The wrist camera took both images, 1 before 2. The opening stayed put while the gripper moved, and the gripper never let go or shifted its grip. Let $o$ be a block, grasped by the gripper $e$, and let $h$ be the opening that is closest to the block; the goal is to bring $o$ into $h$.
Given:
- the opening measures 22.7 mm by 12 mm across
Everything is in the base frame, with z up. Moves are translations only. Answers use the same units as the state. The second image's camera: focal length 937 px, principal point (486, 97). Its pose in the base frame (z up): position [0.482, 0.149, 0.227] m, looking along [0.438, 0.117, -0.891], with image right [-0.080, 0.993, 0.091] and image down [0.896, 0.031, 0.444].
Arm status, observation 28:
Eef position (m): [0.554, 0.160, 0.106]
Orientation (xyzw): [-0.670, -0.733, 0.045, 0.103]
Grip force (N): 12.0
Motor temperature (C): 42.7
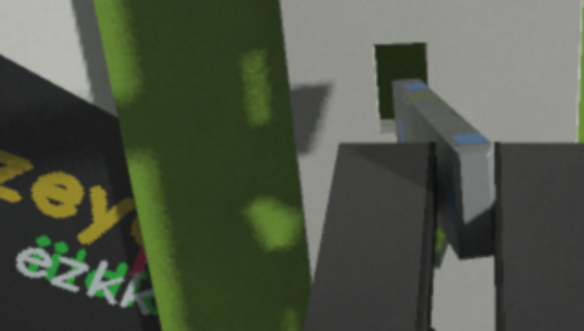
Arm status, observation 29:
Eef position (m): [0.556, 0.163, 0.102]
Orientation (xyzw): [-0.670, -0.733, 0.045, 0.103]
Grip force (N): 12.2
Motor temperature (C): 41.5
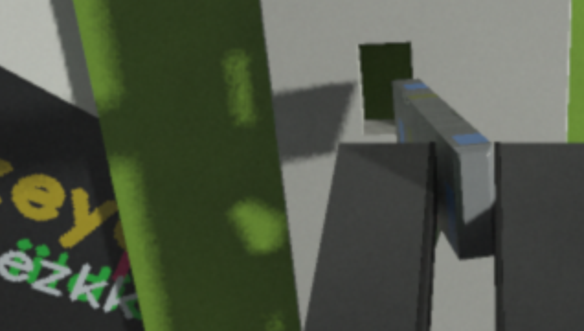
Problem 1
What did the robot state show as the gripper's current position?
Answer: [0.556, 0.163, 0.102]

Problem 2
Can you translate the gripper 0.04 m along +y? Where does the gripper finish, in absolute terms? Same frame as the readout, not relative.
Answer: [0.556, 0.203, 0.102]

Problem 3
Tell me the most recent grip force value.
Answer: 12.2 N

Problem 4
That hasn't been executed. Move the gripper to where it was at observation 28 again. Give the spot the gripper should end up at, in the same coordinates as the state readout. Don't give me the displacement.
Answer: [0.554, 0.160, 0.106]

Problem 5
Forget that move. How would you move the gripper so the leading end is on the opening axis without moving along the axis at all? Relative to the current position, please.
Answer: [-0.001, -0.004, 0.000]
